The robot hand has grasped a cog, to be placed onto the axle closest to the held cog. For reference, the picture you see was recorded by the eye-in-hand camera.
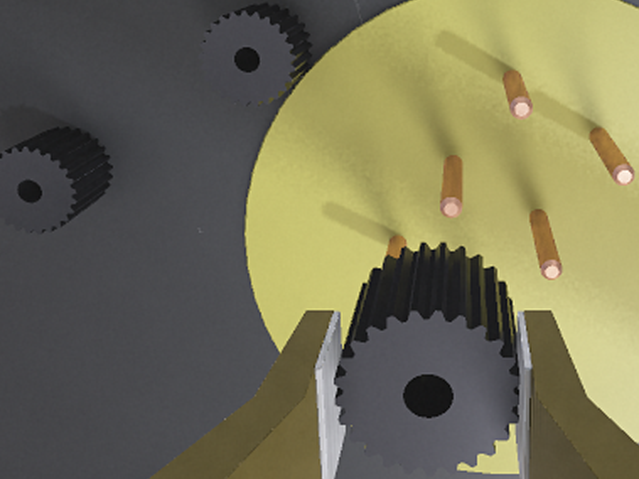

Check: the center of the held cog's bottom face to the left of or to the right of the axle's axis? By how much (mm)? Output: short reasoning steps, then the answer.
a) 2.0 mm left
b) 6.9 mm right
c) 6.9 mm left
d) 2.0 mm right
Leading end at x=434, y=314, axle at x=451, y=209
Gap along the axis ≈ 66.3 mm
Pushed straight on, it lands at x=445, y=182
Its miss has a component of 7.5 px left
Scale that way ≈ 3.77 px/mm
Offset = 7.5 / 3.77 = 2.0 mm
So: a
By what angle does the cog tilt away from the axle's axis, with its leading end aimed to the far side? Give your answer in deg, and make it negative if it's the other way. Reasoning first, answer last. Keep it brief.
If it were straight, the cog would be seen about 30° from end-on
It's seen about 30° from end-on
Its tail end leans 30 - 30 = 0°
So: 0
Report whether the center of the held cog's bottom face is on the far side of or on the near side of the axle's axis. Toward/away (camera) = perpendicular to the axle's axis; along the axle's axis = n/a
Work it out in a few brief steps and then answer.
Leading end at x=434, y=314, axle at x=451, y=209
Gap along the axis ≈ 66.3 mm
Pushed straight on, it lands at x=445, y=182
Its miss has a component of 26.2 px to the near side
Scale that way ≈ 3.55 px/mm
Offset = 26.2 / 3.55 = 7.4 mm
So: near side
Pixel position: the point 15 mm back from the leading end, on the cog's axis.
x=430, y=365
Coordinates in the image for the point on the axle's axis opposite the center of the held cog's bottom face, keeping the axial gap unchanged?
x=443, y=352
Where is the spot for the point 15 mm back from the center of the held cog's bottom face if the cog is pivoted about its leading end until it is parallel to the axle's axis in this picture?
x=430, y=365
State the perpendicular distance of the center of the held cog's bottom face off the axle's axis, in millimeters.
7.7
